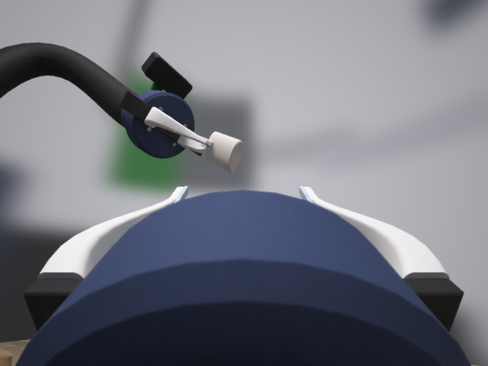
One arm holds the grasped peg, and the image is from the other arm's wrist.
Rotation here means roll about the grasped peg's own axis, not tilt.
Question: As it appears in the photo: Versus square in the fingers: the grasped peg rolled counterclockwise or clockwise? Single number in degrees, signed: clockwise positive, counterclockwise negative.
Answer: -16
